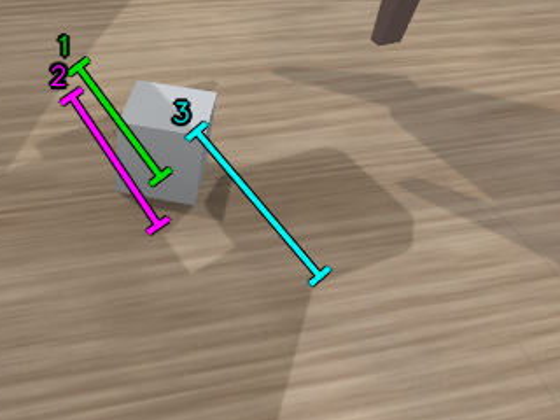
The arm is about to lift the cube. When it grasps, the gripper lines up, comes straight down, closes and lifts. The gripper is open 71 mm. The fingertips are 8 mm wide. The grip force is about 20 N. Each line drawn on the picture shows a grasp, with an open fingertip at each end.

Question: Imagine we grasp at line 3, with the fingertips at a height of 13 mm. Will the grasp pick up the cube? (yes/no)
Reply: no
